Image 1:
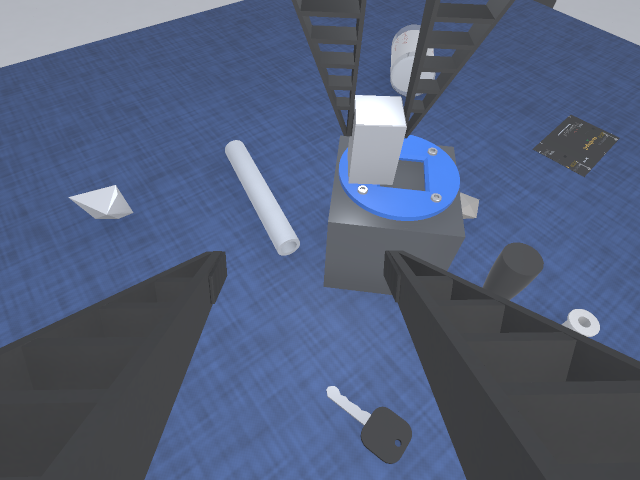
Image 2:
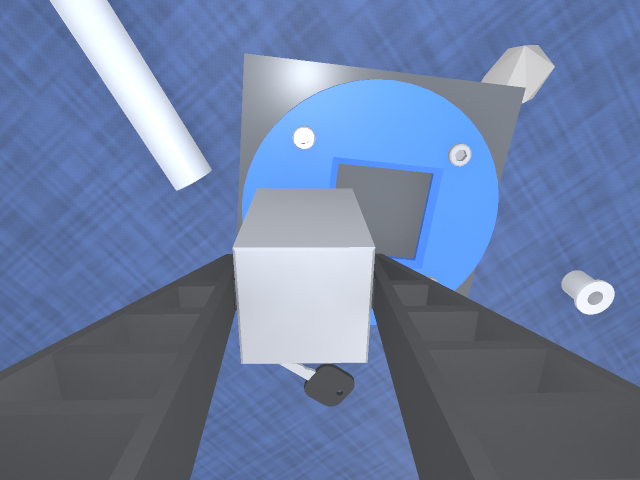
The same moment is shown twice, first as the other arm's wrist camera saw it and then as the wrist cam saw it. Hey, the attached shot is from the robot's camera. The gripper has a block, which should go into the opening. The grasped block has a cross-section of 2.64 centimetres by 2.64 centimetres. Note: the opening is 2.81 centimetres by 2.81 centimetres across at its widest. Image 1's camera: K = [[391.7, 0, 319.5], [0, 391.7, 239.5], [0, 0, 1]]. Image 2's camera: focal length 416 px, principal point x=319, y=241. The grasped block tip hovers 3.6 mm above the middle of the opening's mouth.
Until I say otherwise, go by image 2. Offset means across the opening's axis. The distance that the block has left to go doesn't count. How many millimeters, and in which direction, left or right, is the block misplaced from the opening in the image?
22.4 mm, left
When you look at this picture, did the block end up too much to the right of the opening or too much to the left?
left
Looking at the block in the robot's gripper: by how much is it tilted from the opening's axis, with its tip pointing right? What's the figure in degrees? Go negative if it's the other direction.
0
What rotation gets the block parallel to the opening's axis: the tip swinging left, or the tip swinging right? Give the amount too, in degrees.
0 degrees
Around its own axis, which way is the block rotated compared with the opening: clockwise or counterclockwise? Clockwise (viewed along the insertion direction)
counterclockwise
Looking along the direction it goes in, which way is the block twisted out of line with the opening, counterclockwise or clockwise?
It's twisted 6° counterclockwise out of line.
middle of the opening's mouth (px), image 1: x=403, y=170
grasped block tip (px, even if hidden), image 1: x=369, y=169
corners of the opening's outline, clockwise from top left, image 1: x=381, y=153, x=424, y=158, x=426, y=189, x=380, y=184
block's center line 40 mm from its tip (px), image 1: x=378, y=114
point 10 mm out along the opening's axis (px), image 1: x=406, y=158
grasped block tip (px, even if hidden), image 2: x=305, y=232
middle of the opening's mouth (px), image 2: x=379, y=216
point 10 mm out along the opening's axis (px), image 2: x=385, y=227
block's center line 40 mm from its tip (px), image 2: x=304, y=302
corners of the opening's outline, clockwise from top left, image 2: x=339, y=164, x=435, y=174, x=416, y=262, x=327, y=254
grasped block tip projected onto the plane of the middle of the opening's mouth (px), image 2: x=305, y=227
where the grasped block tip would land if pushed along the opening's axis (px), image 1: x=368, y=173
